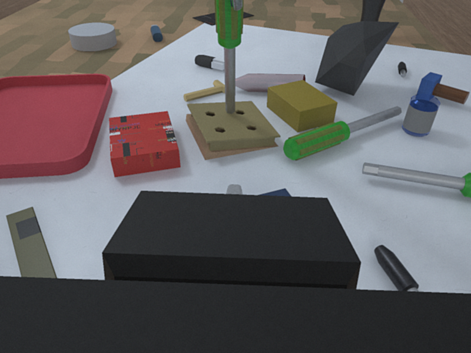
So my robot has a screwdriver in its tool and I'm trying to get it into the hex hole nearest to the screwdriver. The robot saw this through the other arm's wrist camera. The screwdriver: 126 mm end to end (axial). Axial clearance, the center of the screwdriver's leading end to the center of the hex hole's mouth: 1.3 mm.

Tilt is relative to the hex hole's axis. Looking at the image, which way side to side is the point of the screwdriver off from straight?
Right
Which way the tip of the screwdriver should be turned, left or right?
It should be turned to the left.
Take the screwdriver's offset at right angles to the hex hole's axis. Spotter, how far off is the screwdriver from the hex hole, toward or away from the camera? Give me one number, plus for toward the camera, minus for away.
+3.2 mm
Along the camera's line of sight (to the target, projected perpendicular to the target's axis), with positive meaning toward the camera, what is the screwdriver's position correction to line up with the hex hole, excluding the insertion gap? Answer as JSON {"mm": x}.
{"mm": -3.2}
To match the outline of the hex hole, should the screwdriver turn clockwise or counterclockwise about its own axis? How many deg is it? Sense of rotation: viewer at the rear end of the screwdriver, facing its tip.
Hard to tell from this view: somewhere between 24° clockwise and 23° counterclockwise. I'd look again from closer, or from another side.
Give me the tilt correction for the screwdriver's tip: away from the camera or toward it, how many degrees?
Toward the camera, 19°
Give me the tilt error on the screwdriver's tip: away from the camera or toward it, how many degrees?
Away from the camera, 19°
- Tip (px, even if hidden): [230, 111]
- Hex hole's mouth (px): [240, 112]
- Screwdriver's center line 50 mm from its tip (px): [229, 63]
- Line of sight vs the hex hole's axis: 64°
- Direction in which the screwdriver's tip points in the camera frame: [-0.01, 0.58, 0.82]
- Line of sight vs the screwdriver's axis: 45°
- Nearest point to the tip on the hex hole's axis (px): [240, 110]
